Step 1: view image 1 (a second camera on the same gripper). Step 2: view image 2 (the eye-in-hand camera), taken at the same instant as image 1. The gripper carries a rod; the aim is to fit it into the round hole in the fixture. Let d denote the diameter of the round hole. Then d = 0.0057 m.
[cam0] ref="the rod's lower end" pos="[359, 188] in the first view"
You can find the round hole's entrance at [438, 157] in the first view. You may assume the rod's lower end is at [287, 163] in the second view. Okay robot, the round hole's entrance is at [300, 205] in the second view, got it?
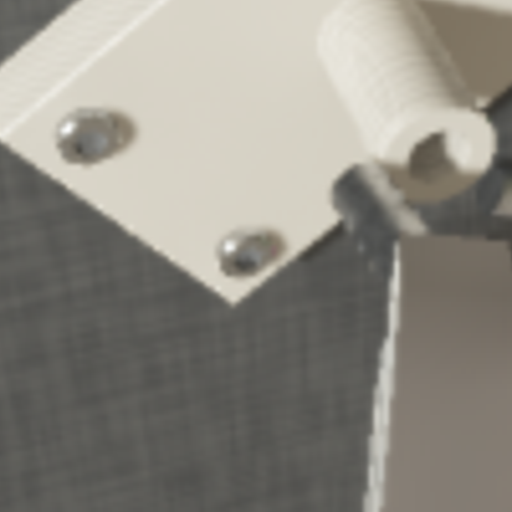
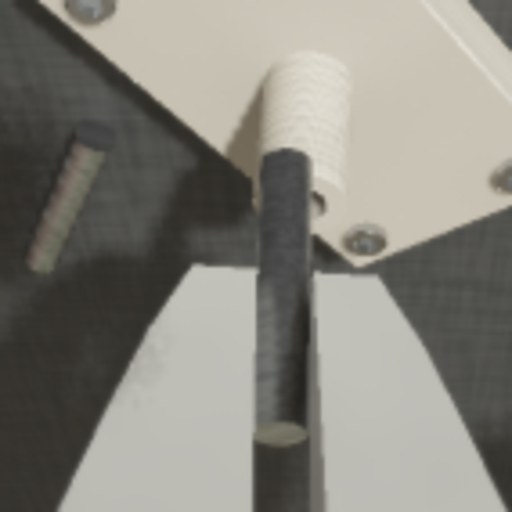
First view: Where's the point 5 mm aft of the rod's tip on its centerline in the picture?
[383, 224]
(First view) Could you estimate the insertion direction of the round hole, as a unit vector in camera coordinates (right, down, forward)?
[-0.34, -0.64, 0.69]
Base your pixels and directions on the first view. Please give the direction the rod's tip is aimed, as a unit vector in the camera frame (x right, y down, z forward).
[-0.43, -0.60, 0.67]
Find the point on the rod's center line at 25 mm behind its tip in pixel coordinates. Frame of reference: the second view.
[279, 385]
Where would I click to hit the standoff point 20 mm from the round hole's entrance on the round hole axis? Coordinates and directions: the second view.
[290, 364]
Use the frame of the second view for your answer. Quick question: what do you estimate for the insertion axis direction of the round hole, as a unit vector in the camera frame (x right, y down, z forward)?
[0.07, -0.83, 0.56]
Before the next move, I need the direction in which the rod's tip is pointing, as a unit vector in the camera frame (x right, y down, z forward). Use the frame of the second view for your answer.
[0.04, -0.88, 0.48]
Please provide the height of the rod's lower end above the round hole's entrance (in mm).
0.4 mm
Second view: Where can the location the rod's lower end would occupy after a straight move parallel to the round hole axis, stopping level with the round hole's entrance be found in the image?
[287, 160]
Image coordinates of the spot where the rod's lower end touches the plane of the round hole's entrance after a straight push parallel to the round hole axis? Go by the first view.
[357, 185]
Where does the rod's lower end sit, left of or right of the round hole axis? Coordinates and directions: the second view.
Left
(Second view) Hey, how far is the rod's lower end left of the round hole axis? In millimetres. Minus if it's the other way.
1.7
